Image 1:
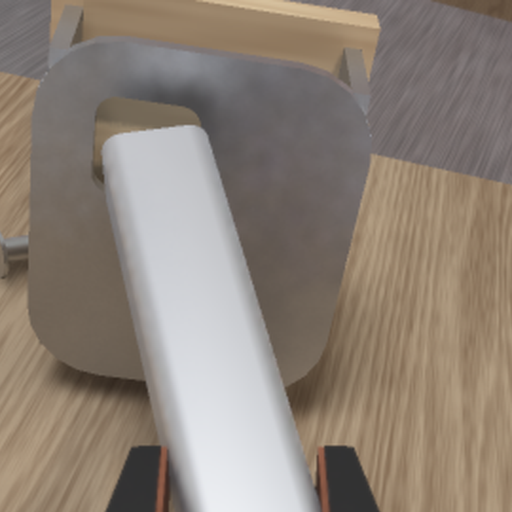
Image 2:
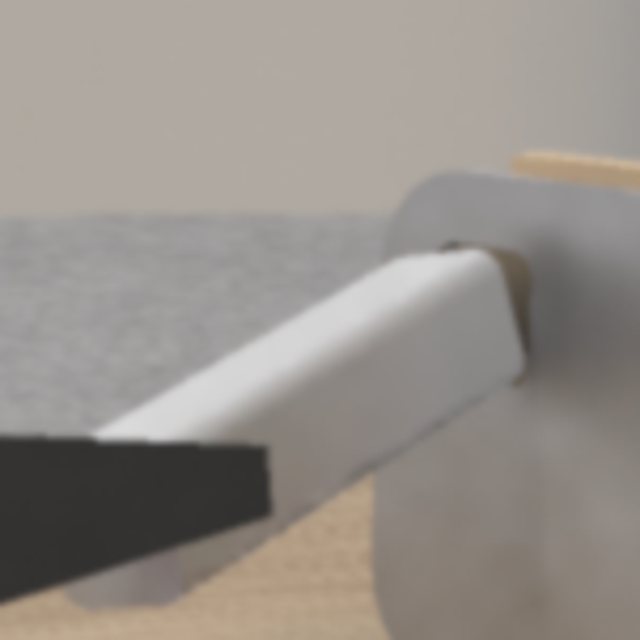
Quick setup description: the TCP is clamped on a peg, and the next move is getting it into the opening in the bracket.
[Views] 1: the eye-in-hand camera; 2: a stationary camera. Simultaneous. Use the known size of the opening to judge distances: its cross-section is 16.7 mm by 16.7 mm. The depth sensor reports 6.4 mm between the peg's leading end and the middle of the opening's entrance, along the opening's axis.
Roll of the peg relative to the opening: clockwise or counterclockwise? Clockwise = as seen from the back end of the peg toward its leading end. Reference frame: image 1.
counterclockwise
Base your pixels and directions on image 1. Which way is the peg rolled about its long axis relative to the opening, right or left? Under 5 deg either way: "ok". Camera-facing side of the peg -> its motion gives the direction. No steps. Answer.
left
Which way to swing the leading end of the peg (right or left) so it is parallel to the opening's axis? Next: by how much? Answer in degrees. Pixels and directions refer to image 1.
16 deg right
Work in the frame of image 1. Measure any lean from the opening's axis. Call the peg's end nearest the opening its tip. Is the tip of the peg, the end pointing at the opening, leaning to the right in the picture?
No
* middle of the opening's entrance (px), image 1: [145, 151]
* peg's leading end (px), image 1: [156, 171]
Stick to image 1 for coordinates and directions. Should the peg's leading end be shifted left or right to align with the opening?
left
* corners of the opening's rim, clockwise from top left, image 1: [96, 93], [203, 109], [191, 205], [90, 191]
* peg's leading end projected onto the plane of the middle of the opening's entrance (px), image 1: [159, 153]
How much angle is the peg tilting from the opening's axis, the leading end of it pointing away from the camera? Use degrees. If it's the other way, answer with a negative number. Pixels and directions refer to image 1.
-13
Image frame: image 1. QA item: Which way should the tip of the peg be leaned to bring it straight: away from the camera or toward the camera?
The tip should be leaned 13° away from the camera.
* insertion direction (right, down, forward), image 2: [0.66, -0.04, 0.75]
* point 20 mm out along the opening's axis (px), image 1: [135, 212]
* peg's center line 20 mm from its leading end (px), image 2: [364, 375]
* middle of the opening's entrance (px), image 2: [481, 315]
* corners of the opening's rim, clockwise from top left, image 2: [435, 239], [532, 252], [527, 393], [431, 377]
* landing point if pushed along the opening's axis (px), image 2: [493, 317]
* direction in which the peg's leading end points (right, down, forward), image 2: [0.43, -0.30, 0.85]
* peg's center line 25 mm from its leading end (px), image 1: [187, 289]
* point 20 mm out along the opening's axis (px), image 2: [355, 325]
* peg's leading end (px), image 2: [454, 320]
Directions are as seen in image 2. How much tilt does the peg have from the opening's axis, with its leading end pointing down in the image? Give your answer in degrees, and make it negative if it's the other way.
-16
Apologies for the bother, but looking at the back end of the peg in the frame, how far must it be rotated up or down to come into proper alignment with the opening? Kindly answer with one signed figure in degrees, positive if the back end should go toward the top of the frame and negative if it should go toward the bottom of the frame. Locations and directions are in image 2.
+16°
